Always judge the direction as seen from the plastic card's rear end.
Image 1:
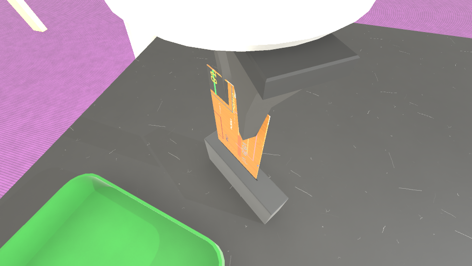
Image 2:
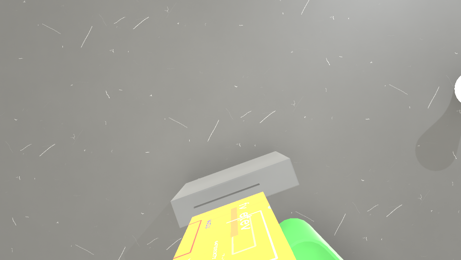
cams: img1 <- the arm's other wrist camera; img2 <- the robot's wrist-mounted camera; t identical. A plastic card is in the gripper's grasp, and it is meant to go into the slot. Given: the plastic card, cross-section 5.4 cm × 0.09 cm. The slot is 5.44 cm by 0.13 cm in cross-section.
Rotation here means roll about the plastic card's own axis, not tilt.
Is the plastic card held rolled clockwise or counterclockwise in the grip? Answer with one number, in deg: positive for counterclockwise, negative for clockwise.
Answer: +20
